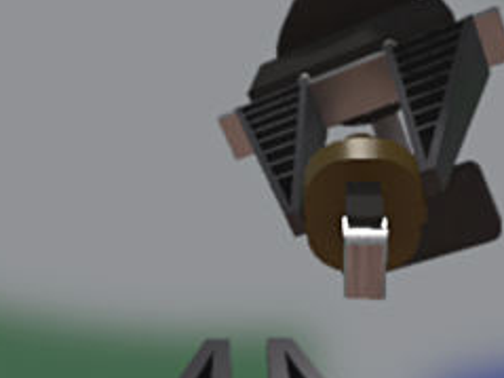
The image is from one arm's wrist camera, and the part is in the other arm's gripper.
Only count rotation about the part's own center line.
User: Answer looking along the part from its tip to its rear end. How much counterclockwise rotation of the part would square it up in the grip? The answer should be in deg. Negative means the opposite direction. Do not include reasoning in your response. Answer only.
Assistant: 20
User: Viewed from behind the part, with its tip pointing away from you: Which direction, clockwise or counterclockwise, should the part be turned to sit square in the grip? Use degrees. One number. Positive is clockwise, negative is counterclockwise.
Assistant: 20
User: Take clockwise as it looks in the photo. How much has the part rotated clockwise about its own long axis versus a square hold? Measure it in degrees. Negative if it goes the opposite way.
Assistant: 20
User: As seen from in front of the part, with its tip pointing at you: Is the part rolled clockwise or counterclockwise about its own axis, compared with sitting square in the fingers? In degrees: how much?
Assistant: clockwise, 20 deg
